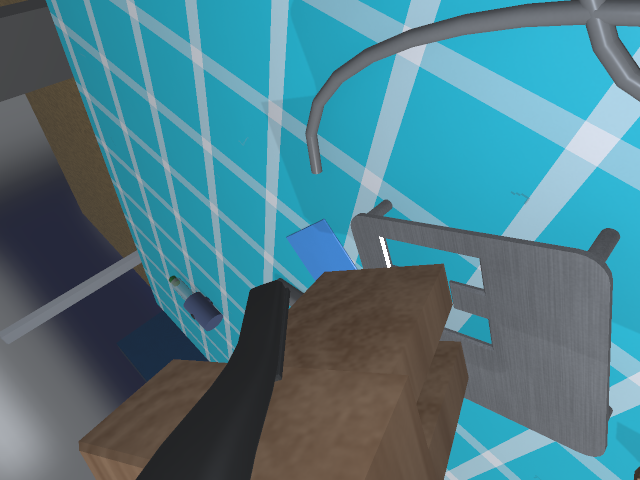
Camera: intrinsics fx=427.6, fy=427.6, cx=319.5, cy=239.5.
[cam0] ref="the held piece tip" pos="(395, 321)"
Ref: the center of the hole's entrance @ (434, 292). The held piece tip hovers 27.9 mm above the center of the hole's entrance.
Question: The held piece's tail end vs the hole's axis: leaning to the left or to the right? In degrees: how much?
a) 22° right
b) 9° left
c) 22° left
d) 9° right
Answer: d
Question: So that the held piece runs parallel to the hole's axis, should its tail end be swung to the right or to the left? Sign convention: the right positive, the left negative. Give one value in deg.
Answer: -9
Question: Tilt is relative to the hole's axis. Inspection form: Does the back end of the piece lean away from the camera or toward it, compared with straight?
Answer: The back end leans 21° toward the camera.
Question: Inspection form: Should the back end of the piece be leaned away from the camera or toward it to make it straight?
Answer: The back end should be leaned 21° away from the camera.
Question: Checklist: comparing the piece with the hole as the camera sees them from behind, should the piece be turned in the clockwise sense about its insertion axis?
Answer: Yes
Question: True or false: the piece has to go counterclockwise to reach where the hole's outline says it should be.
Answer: False.
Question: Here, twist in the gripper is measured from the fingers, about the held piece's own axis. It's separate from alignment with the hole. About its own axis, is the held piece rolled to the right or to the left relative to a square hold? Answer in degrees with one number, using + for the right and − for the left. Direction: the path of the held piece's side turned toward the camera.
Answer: 0
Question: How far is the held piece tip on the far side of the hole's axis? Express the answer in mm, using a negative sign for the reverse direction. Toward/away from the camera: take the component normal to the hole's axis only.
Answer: -11.7
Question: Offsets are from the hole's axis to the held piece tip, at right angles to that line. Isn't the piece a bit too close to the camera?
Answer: Yes
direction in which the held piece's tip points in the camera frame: [0.44, -0.39, 0.81]
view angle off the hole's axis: 53°
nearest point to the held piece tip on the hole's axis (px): (389, 340)
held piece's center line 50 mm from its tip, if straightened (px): (281, 439)
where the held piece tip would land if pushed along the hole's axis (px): (442, 272)
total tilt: 23°
